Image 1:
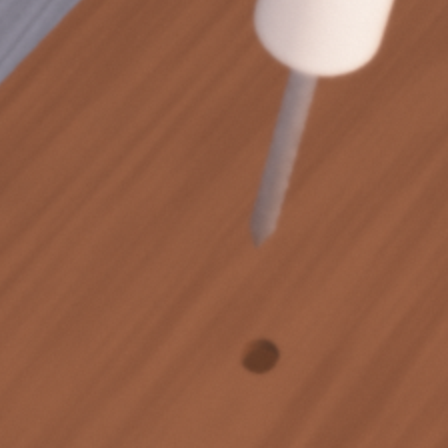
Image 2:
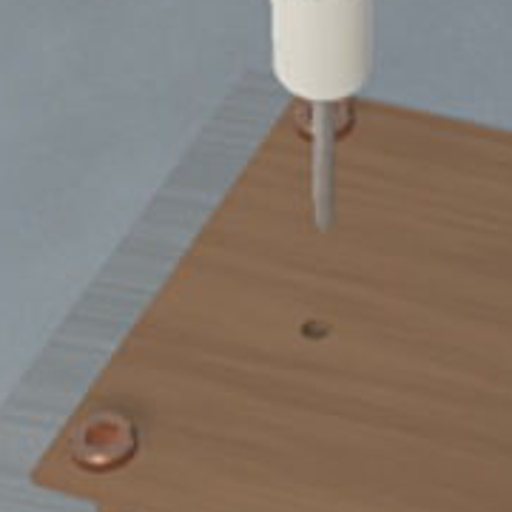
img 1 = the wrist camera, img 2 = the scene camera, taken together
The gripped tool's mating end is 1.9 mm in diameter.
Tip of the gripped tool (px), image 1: (256, 246)
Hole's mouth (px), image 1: (259, 356)
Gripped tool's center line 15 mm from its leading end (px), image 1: (288, 131)
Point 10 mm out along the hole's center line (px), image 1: (252, 296)
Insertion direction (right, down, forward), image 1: [0.00, 0.63, 0.77]
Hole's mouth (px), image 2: (316, 328)
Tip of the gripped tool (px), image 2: (325, 235)
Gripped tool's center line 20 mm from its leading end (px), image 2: (323, 112)
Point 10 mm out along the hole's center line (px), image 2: (304, 260)
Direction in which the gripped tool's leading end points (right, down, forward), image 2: [-0.10, 0.56, 0.82]
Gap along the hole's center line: 13 mm
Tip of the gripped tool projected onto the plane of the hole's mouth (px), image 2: (340, 326)
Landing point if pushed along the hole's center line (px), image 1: (265, 328)
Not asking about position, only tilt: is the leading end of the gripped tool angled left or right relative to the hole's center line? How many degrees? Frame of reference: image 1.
12.3° left
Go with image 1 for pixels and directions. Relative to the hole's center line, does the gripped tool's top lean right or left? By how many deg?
12.3° right
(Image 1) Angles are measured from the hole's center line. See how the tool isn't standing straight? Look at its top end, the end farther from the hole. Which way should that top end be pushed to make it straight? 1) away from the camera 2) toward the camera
2
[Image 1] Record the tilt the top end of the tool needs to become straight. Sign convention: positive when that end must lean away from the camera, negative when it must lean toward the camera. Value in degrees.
-2.8°
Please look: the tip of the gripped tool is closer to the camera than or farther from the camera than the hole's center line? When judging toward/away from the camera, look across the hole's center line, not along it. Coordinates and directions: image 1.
Farther
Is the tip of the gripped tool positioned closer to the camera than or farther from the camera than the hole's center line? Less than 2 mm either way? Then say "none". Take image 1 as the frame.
Farther
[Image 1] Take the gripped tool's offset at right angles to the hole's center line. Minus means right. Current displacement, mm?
-1 mm
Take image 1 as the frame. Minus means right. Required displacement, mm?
1 mm
